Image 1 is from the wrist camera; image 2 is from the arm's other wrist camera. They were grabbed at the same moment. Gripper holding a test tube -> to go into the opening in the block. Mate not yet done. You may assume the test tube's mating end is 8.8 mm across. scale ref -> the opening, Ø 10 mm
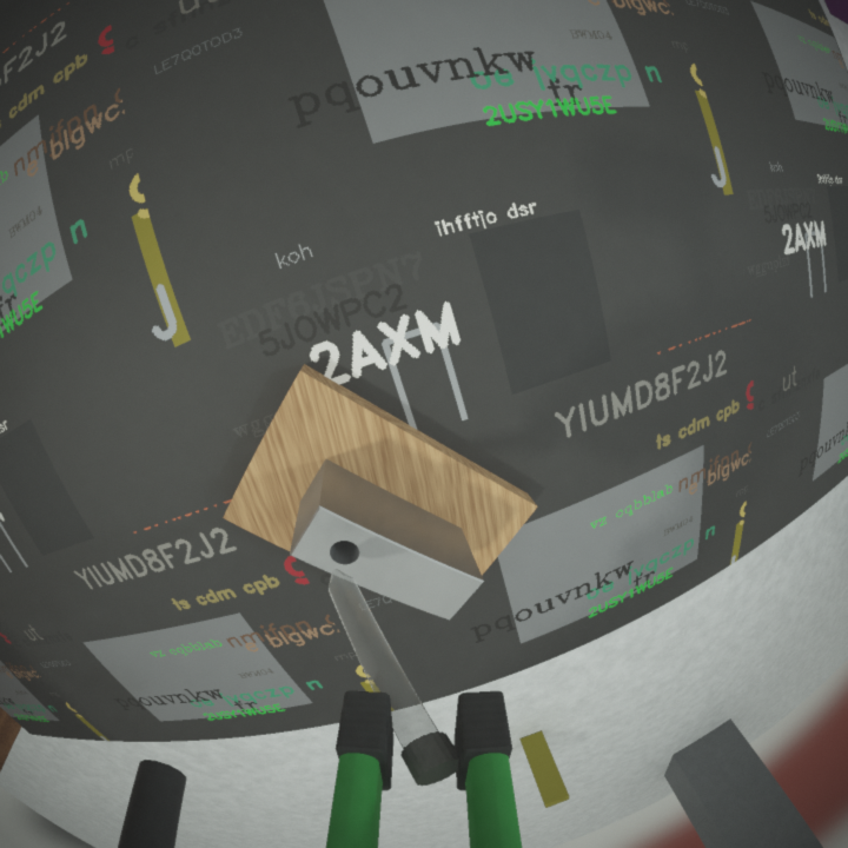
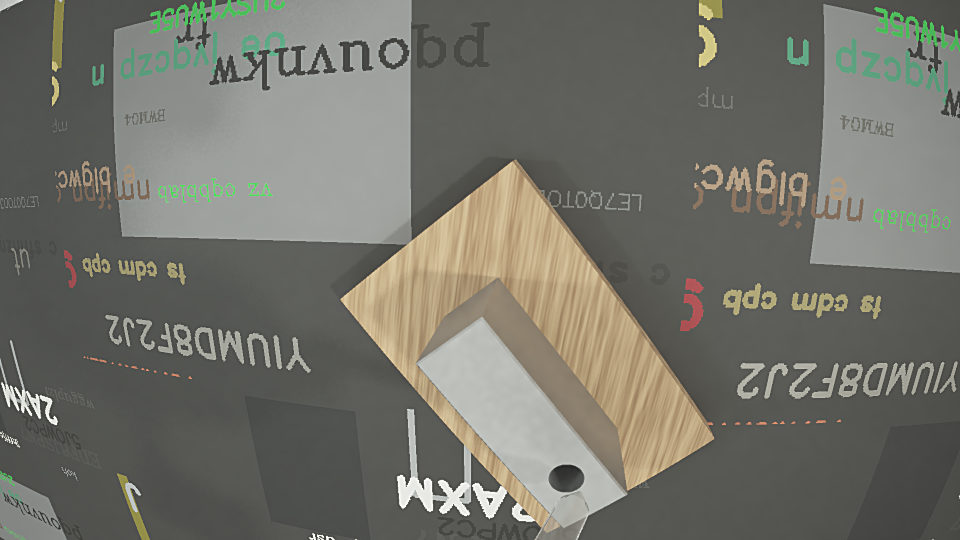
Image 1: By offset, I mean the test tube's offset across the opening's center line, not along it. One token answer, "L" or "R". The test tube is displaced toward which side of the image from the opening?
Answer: L
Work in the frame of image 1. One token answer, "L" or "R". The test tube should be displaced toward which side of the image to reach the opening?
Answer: R
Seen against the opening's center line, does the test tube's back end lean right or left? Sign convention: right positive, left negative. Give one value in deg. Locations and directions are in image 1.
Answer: 17
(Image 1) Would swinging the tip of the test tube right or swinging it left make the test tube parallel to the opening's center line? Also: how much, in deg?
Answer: 17° right
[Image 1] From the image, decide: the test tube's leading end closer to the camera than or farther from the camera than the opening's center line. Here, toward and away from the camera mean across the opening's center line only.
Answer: farther
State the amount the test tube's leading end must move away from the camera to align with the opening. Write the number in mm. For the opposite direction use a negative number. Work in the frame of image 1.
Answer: -2
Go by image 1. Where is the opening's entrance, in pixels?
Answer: (344, 552)
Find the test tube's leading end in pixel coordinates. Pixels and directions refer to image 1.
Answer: (335, 571)
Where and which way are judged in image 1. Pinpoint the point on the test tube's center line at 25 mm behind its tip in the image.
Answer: (360, 624)
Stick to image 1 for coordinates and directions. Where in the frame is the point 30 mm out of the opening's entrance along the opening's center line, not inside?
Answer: (344, 615)
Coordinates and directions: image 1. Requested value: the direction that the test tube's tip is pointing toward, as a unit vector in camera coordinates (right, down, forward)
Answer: [-0.43, -0.33, 0.84]
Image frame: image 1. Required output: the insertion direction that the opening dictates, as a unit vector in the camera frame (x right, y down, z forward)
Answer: [-0.15, -0.33, 0.93]
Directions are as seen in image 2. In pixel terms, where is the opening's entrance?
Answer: (566, 478)
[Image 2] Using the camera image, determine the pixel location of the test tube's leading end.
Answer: (579, 494)
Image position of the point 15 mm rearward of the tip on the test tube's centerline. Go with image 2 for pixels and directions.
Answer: (564, 524)
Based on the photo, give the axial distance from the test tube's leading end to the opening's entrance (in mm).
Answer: 8
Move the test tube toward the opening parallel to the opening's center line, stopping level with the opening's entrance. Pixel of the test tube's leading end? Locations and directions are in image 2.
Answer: (579, 477)
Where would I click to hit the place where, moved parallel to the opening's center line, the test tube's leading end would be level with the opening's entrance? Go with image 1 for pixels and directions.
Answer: (335, 557)
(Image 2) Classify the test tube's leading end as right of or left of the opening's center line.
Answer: right
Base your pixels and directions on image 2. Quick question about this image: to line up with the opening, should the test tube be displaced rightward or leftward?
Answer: It should be displaced leftward.
